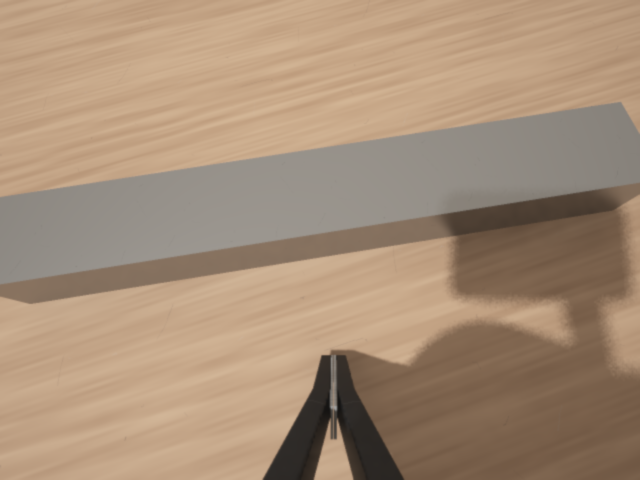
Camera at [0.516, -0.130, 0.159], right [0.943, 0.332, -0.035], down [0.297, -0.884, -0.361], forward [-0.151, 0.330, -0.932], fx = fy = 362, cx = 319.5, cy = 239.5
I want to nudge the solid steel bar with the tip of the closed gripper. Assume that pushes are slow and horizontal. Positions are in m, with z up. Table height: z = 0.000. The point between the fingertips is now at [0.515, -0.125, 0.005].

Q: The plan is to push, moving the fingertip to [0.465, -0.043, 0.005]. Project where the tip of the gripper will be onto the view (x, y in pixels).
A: [290, 166]

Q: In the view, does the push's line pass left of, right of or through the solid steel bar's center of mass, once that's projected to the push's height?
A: Left of it

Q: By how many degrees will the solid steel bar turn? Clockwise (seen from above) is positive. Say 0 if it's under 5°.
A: 21
